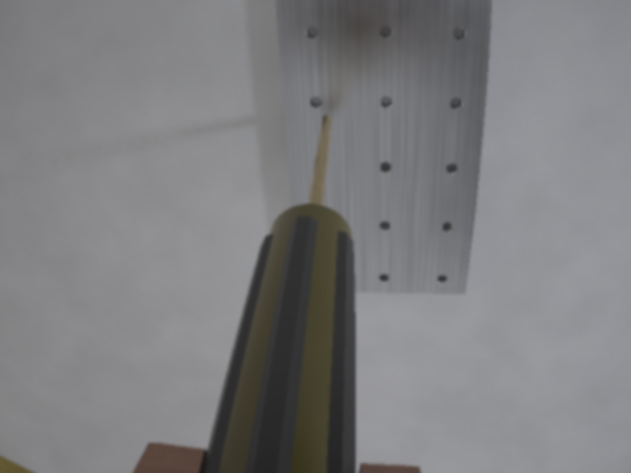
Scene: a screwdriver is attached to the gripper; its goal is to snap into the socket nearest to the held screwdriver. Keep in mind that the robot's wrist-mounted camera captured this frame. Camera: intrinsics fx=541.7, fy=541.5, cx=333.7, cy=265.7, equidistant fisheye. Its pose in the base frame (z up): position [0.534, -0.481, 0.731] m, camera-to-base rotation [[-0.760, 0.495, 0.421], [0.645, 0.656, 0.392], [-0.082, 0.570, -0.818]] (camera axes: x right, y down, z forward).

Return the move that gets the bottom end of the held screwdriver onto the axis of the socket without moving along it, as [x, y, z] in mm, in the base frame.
[0.9, -5.9, 0.0]
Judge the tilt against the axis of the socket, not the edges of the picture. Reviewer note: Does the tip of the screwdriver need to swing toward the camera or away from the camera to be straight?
The tip needs to swing 3° toward the camera.
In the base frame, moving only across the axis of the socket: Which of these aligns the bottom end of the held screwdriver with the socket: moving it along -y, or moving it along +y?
-y
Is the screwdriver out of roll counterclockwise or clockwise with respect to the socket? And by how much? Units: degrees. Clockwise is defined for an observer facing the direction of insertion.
Unclear from this view: somewhere between 38° clockwise and 4° counterclockwise. I'd look again from closer, or from another side.
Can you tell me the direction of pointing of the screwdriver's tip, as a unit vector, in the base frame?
[0.06, -0.01, -1.00]
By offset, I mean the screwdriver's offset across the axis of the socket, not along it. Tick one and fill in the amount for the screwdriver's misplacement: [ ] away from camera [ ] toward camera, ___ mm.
Away from camera, 2.4 mm
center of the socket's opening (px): (315, 102)
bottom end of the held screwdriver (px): (327, 118)
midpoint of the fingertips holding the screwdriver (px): (282, 471)
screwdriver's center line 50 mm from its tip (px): (319, 176)
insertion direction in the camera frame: [0.08, -0.57, 0.82]
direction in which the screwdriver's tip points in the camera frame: [0.03, -0.54, 0.84]
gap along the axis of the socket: 6.1 mm
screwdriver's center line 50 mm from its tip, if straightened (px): (308, 183)
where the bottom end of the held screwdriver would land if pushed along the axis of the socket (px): (328, 113)
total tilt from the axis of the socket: 4°
